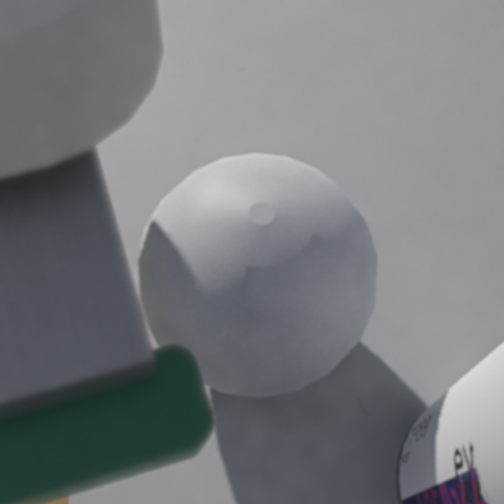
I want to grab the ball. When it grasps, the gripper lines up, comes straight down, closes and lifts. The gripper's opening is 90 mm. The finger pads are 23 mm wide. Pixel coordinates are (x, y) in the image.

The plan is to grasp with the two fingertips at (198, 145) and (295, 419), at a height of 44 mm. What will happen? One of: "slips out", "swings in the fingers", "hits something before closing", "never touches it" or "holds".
holds
